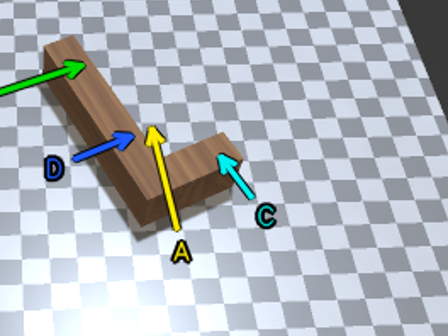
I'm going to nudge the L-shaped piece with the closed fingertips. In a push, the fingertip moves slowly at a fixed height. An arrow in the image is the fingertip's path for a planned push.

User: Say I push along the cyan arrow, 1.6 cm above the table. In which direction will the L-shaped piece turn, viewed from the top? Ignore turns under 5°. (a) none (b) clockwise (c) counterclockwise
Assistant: c
